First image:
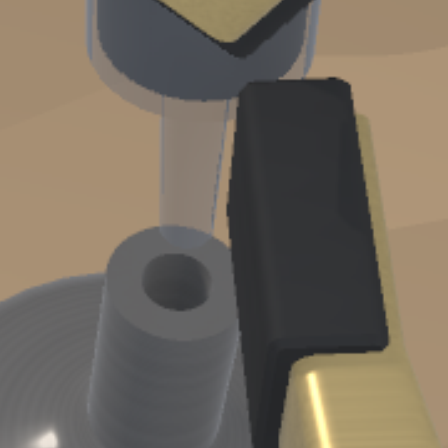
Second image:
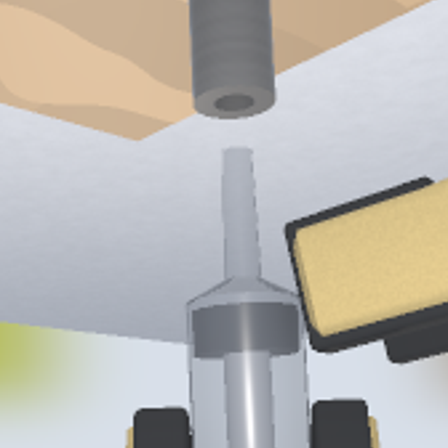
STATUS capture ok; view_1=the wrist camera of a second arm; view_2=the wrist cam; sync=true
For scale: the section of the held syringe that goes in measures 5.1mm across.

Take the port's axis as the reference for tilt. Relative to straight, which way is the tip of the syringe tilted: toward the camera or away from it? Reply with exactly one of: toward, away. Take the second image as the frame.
toward

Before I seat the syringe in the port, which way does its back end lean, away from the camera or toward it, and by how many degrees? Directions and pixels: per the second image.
Away from the camera, by 4.1 degrees.
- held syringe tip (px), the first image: [186, 228]
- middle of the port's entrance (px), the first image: [177, 281]
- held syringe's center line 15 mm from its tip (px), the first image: [195, 96]
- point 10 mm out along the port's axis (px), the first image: [191, 203]
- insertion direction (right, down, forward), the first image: [0.00, 0.67, 0.74]
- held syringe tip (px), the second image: [236, 151]
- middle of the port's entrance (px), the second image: [234, 102]
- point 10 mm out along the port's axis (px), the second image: [237, 172]
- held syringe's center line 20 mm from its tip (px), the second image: [243, 294]
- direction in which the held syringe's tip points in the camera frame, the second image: [-0.04, -1.00, 0.06]
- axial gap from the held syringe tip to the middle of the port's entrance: 7 mm
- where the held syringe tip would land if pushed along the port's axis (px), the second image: [234, 102]
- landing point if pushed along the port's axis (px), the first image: [176, 281]
